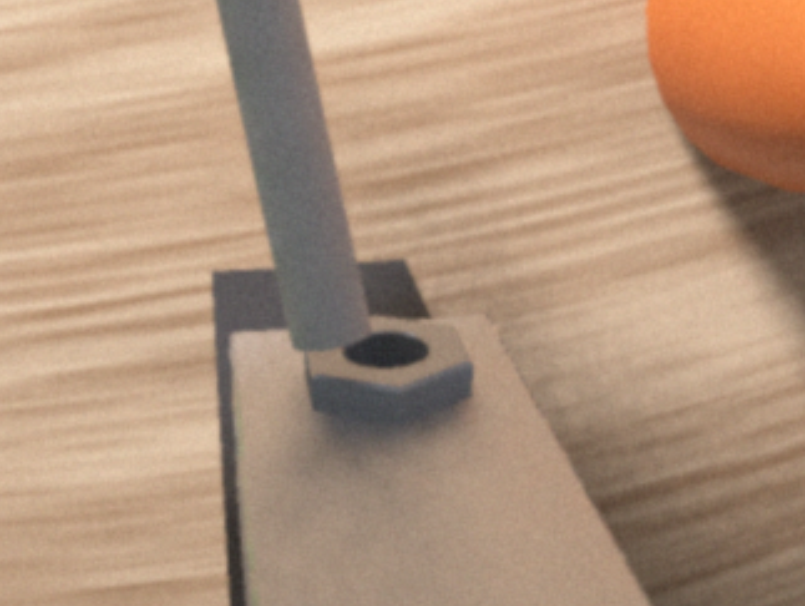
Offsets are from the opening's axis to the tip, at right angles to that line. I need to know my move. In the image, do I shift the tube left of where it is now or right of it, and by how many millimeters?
Right of it, 5 mm

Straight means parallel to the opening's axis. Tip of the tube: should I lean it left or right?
Left.

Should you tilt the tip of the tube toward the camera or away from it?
away

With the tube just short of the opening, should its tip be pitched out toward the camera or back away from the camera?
Back away from the camera

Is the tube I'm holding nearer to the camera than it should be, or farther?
It's nearer than it should be.

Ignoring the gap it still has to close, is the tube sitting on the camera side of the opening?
Yes
